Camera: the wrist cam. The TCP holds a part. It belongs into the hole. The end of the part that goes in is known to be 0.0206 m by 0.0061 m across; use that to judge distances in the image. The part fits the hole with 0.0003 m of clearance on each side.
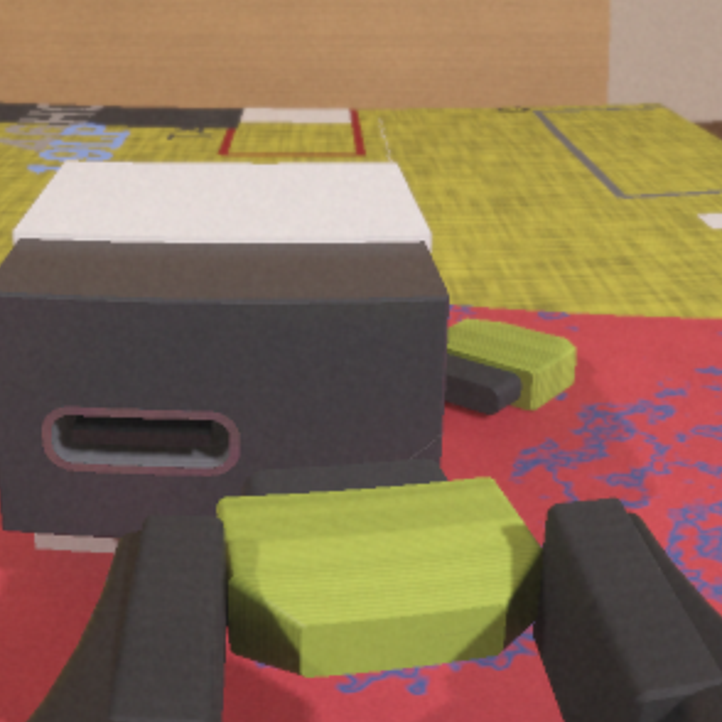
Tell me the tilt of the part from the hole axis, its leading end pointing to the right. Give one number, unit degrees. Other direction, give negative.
-6
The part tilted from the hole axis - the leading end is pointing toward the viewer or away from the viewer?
away
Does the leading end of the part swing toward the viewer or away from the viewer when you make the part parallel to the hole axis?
toward
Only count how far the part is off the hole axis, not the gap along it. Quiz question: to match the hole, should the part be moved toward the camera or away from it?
Away from it
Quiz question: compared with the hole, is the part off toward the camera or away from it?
Toward it
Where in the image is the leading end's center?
[343, 489]
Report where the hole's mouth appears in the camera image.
[140, 442]
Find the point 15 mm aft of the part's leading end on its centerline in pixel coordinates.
[371, 560]
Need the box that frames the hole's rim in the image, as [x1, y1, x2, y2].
[51, 414, 230, 467]
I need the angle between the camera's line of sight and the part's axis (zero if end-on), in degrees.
29
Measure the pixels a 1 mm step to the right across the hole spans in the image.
8.4
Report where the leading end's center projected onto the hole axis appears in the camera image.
[122, 521]
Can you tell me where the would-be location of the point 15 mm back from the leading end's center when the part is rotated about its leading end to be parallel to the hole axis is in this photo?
[353, 569]
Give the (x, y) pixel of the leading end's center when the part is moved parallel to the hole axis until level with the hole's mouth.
[332, 412]
